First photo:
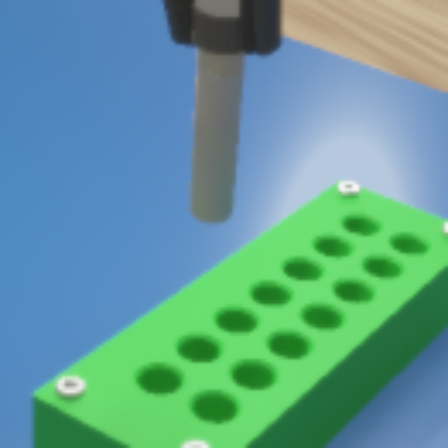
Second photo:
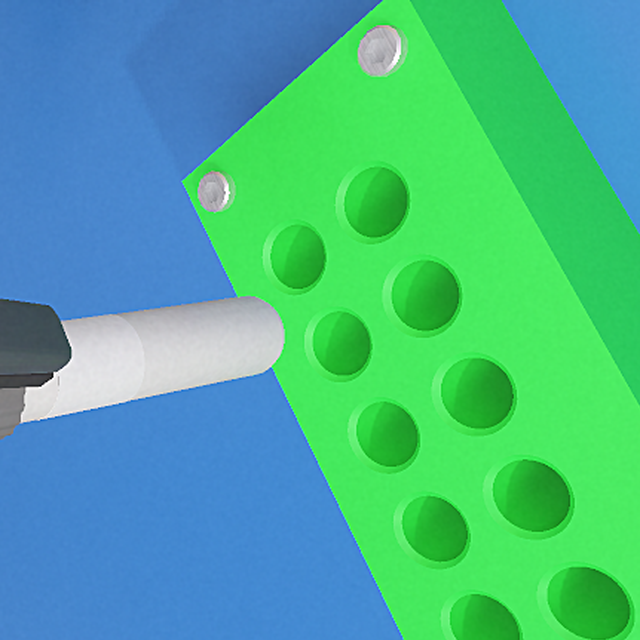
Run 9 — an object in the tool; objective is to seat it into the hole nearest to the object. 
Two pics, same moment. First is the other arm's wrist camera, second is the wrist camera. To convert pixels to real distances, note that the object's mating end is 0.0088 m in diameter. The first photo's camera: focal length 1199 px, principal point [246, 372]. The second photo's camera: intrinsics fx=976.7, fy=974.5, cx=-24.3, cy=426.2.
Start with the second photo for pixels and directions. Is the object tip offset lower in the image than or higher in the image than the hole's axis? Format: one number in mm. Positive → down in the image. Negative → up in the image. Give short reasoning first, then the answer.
Tip at [255, 334], hole at [420, 296]
Gap along the axis ≈ 33.6 mm
Pushed straight in, it lands at [420, 297]
Its miss has a component of 0.8 px down in the image
Scale that way ≈ 7.65 px/mm
Offset = 0.8 / 7.65 = 0.1 mm
So: 0.1

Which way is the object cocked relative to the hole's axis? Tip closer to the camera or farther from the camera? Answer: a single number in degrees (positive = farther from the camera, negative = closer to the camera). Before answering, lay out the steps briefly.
Tip at [255, 334]
20 mm back along its center line: [122, 357]
If it were straight, that would be at [126, 363]
The difference has a component of 3.4 px farther from the camera
At about 7.0 px/mm, that's 3.4 / 7.0 = 0.5 mm
Its tail end leans asin(0.5 / 20) = 1° that way, so its tip points closer to the camera
So: -1

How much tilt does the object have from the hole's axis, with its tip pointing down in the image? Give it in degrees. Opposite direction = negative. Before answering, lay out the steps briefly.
Tip at [255, 334]
20 mm back along its center line: [122, 357]
If it were straight, that would be at [126, 363]
The difference has a component of 6.7 px up in the image
At about 10.0 px/mm, that's 6.7 / 10.0 = 0.7 mm
Its tail end leans asin(0.7 / 20) = 2° that way, so its tip points down in the image
So: 2
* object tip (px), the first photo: [210, 213]
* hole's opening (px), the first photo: [199, 347]
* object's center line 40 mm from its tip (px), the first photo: [223, 22]
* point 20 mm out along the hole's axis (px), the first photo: [205, 270]
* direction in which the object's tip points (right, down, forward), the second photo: [0.82, -0.17, 0.54]
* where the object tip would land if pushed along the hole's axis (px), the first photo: [200, 348]
